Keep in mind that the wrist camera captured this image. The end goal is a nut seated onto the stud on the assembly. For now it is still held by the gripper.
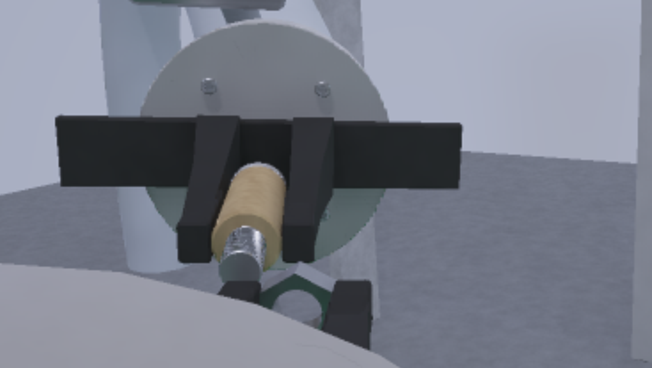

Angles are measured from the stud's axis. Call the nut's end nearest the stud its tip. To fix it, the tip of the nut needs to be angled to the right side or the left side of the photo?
It needs to be angled to the left side.
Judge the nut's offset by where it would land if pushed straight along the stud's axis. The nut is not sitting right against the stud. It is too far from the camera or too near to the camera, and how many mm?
Too far from the camera, by 3 mm.
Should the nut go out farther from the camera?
No
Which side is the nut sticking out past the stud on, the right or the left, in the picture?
right
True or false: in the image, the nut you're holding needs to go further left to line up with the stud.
True
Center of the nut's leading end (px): [302, 299]
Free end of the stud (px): [240, 271]
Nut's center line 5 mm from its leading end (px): [298, 309]
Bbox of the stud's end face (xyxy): [218, 251, 261, 291]
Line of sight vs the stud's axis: 20°
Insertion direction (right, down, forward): [-0.15, -0.28, 0.95]
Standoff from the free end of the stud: 2 mm
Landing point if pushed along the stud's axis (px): [302, 294]
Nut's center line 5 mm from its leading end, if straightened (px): [302, 309]
